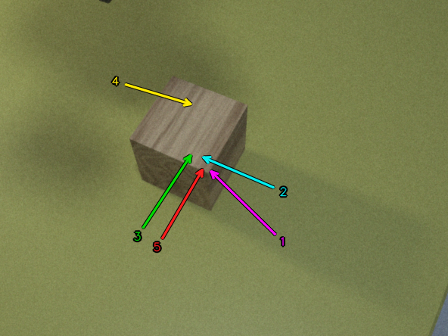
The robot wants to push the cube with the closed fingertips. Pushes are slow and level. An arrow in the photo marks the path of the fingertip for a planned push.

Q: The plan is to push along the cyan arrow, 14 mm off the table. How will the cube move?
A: It slides along with almost no turn.

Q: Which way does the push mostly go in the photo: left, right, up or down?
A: left

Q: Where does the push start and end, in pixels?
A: From (273, 187) to (203, 157)
